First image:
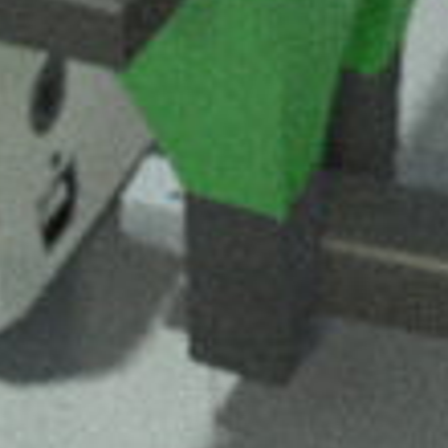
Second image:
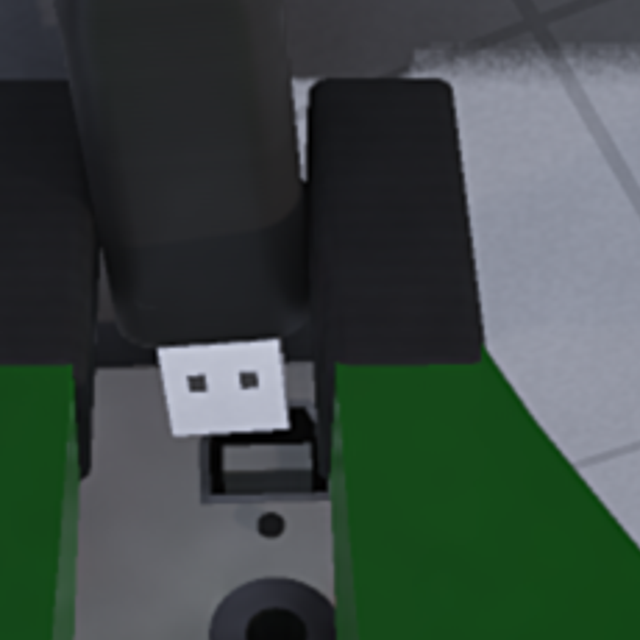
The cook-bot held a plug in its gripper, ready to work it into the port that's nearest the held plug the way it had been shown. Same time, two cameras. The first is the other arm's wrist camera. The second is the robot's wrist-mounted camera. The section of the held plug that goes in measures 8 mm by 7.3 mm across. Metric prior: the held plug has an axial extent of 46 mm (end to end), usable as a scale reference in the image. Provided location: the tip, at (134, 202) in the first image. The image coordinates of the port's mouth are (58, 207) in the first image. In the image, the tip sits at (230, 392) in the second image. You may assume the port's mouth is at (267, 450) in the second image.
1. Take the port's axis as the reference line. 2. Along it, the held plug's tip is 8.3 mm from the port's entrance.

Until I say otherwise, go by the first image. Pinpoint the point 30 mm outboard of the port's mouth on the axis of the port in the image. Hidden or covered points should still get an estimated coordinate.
(308, 274)
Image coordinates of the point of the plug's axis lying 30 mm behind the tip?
(397, 256)
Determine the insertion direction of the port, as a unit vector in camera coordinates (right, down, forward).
[-0.90, -0.26, 0.35]
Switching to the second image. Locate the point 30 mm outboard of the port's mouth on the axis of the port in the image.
(265, 161)
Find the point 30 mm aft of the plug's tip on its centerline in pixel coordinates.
(184, 85)
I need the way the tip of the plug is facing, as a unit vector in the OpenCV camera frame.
[0.10, 0.75, 0.65]
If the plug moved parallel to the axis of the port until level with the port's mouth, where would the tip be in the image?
(232, 465)
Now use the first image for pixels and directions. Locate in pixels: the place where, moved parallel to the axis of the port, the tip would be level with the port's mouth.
(68, 184)
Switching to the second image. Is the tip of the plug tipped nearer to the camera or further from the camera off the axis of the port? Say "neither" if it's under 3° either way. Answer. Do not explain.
neither
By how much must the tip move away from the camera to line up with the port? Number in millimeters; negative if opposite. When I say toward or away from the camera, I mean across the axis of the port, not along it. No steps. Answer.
1.3
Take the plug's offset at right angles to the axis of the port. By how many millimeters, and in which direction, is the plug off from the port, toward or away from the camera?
1.3 mm toward the camera
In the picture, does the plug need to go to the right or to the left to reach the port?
It needs to go to the right.
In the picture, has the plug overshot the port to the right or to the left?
It has overshot to the left.
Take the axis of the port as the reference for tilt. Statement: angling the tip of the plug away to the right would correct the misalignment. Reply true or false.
false
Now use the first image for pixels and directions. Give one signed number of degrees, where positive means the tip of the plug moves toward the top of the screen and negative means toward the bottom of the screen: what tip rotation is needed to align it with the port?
3.2
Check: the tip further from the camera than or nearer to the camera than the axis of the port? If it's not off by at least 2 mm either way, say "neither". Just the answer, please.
neither
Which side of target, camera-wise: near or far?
Far.
